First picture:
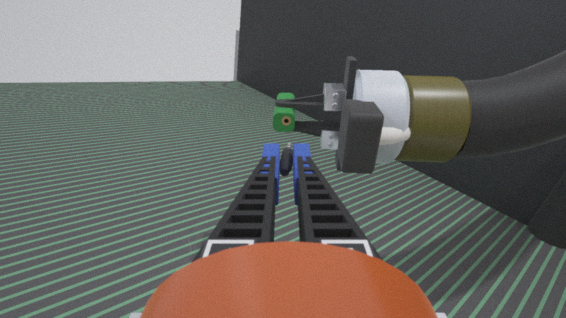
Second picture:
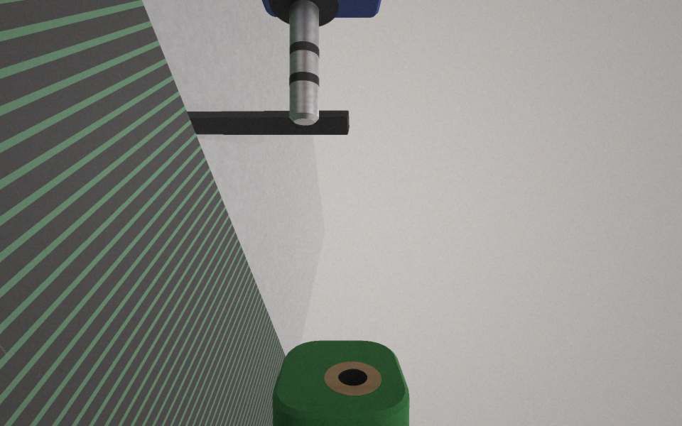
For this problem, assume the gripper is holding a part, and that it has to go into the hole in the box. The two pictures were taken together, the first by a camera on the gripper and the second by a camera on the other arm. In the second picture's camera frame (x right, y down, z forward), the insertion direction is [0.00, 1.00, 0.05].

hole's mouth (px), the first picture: (286, 120)
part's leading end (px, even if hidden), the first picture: (289, 144)
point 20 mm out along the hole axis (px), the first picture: (285, 130)
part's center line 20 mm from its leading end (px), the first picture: (287, 157)
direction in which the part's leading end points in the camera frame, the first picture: [0.10, -0.47, 0.88]
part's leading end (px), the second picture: (304, 122)
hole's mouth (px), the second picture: (352, 377)
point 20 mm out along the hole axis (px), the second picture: (353, 229)
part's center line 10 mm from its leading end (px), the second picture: (304, 39)
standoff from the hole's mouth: 33 mm
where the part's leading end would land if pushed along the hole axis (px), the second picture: (305, 393)
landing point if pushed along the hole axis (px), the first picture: (290, 127)
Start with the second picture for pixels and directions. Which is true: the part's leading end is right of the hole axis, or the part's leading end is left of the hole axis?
left
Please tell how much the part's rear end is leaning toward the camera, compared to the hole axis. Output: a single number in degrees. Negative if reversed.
-4
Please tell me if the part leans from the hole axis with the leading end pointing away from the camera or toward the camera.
toward
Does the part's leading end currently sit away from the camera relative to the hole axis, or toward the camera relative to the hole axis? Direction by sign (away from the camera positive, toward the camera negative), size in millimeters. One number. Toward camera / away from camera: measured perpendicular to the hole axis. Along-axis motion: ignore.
-3
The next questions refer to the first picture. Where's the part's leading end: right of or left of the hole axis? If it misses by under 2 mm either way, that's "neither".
right
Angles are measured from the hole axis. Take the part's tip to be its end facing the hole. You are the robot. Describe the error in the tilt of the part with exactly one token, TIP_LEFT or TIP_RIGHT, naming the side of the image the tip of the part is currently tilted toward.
TIP_RIGHT
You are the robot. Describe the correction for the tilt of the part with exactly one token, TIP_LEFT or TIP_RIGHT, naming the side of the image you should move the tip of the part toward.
TIP_LEFT
